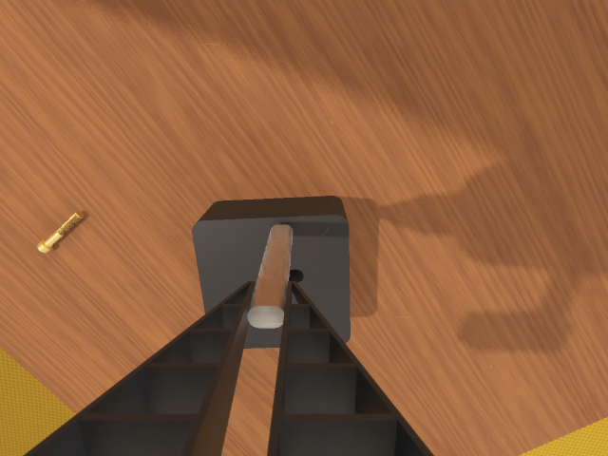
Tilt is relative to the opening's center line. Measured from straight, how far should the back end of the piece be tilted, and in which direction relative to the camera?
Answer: 2°, away from the camera
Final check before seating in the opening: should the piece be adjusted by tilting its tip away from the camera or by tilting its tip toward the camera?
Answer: It should be adjusted by tilting its tip 2° toward the camera.
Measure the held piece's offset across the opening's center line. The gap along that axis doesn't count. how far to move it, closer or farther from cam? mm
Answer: farther, 32 mm
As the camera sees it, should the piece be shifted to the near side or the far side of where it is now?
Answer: the far side
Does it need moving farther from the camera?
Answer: Yes.
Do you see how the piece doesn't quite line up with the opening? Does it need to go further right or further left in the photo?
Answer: It needs to go further right.
